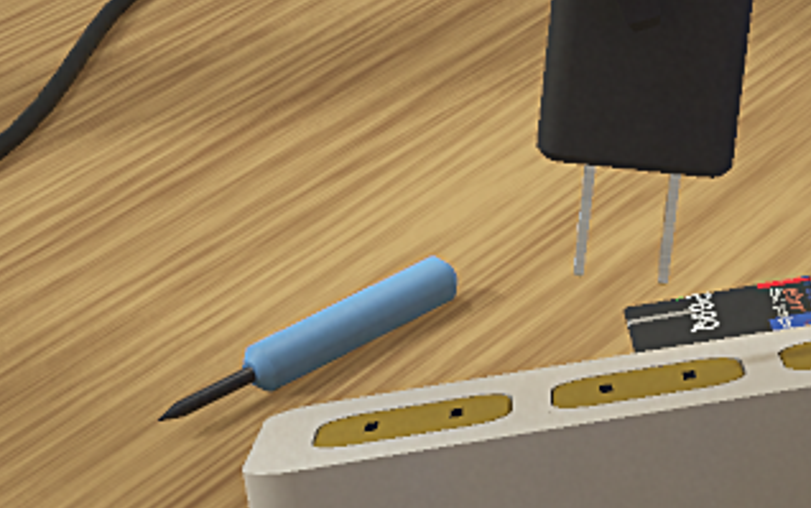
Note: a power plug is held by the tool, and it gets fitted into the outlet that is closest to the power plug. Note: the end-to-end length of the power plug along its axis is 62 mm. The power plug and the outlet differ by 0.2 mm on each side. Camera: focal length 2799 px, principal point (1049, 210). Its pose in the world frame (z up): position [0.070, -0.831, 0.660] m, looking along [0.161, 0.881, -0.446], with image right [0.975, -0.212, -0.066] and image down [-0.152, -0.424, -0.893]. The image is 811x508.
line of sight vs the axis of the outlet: 79.2 degrees
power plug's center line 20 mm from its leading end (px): (635, 148)
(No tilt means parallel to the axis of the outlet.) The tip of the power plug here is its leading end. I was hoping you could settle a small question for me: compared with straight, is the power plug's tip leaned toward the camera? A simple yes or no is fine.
No
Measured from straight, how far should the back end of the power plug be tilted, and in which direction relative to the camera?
7.2°, away from the camera
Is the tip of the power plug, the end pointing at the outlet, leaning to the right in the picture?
No
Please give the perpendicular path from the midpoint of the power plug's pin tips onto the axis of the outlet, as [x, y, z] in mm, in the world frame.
[1.6, -1.5, 0.5]
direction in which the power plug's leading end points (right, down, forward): [-0.14, 0.96, 0.22]
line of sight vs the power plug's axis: 74.6 degrees
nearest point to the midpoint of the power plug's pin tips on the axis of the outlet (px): (631, 275)
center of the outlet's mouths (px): (647, 381)
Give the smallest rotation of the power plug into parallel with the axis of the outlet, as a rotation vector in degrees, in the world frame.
[-7, -14, 5]
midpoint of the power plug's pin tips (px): (620, 275)
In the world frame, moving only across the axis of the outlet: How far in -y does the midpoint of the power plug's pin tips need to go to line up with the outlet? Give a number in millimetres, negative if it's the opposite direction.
+1.5
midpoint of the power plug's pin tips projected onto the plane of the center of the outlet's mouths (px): (636, 381)
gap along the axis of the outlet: 16.6 mm
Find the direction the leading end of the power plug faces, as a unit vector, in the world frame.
[-0.25, -0.18, -0.95]
